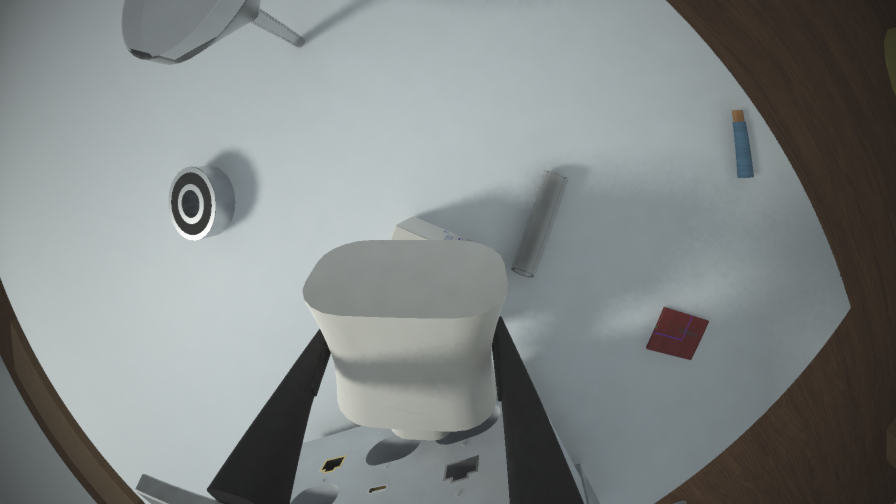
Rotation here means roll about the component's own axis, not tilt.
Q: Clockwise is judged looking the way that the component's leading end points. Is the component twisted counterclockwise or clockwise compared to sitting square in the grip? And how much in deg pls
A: Clockwise, 2 degrees
